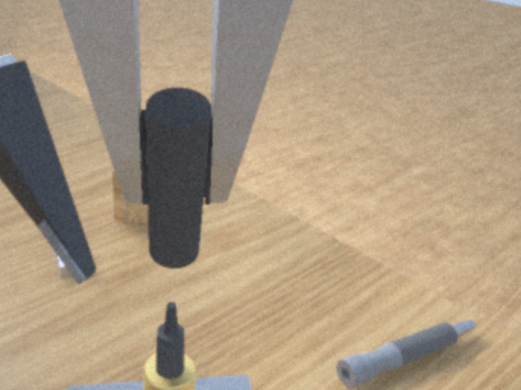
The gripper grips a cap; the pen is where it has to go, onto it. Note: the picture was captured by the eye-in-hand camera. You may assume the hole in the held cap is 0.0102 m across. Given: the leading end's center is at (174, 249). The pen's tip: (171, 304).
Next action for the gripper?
Swing the cap's tail end 15° further from the camera, pivoting on its leading end. Shift the cap 10.3 mm further from the camera. Then slide it straight on.
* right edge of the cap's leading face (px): (199, 250)
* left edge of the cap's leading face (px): (148, 248)
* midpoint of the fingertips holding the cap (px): (176, 197)
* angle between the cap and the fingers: 18°
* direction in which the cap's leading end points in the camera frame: [-0.02, 0.64, 0.76]
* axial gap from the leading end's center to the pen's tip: 26.4 mm
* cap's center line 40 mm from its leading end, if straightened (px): (178, 87)
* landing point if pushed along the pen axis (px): (171, 329)
